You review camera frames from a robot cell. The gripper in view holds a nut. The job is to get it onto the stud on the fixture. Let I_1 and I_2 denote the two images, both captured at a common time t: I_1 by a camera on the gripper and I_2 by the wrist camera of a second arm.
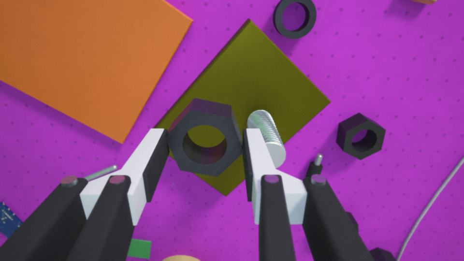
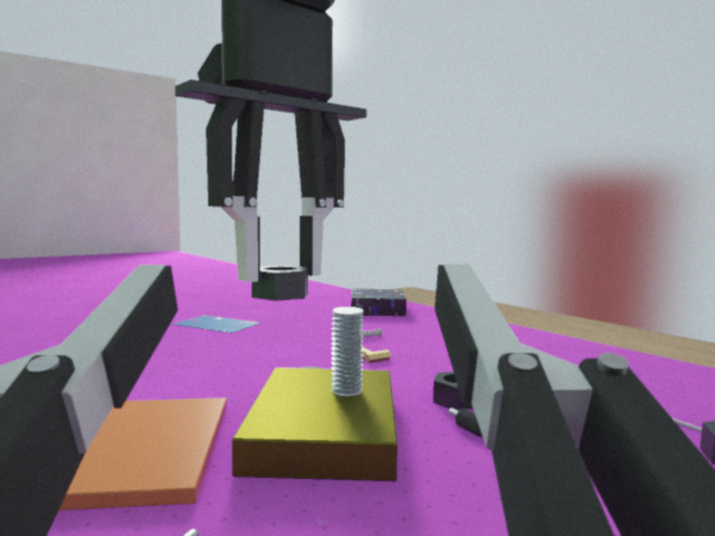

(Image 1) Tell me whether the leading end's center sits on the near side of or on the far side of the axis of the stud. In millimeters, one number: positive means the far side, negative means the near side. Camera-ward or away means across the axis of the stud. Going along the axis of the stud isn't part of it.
-26
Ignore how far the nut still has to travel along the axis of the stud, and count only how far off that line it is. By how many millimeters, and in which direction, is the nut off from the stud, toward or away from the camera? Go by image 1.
26 mm toward the camera
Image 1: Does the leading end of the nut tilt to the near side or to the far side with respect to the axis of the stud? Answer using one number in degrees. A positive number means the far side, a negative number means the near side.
0
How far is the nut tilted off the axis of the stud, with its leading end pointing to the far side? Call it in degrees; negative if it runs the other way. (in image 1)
0
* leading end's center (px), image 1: (207, 129)
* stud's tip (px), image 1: (269, 156)
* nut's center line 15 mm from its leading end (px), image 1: (205, 143)
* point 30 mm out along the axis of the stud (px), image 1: (278, 188)
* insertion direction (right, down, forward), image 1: [-0.02, -0.42, 0.91]
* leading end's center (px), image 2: (280, 295)
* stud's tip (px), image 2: (348, 310)
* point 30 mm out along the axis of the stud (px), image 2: (348, 262)
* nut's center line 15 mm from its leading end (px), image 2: (280, 271)
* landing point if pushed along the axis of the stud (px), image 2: (280, 311)
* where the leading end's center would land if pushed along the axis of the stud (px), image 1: (208, 122)
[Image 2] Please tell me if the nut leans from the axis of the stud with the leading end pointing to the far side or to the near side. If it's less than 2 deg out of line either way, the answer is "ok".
ok
